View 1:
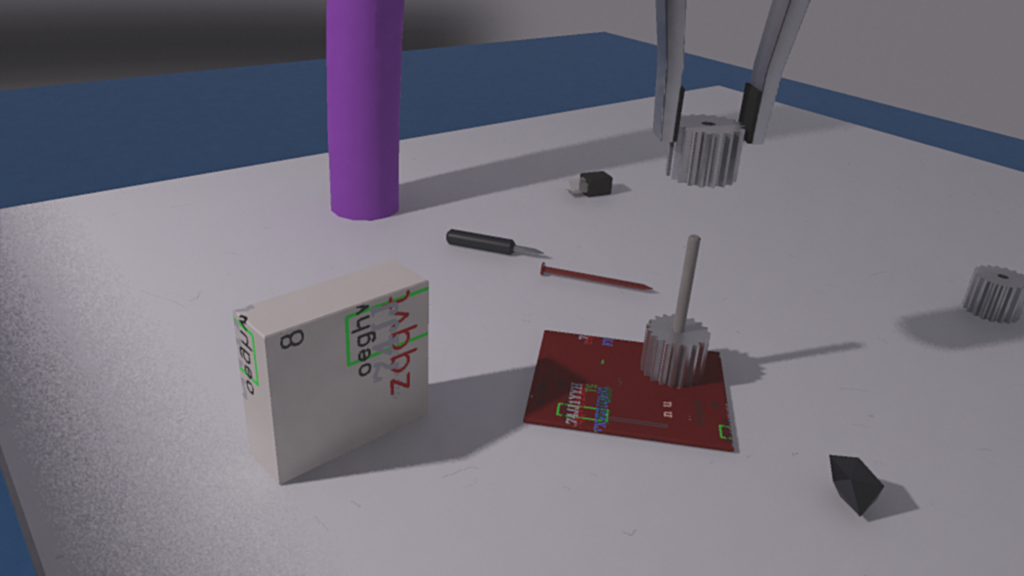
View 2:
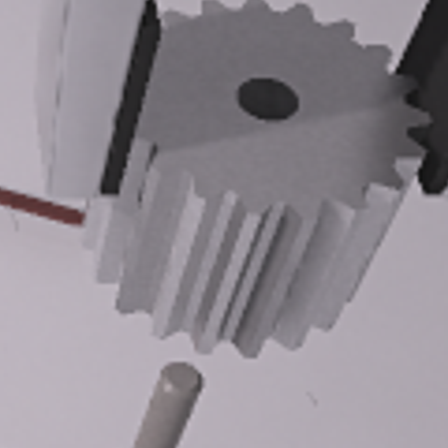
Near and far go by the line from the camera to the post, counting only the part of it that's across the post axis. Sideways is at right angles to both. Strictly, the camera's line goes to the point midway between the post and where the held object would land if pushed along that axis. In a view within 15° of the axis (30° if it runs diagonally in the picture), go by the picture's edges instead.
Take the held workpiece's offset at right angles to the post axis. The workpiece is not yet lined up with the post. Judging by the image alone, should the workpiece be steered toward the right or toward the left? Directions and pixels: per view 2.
Toward the right
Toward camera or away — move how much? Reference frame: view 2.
1.6 mm away from the camera.
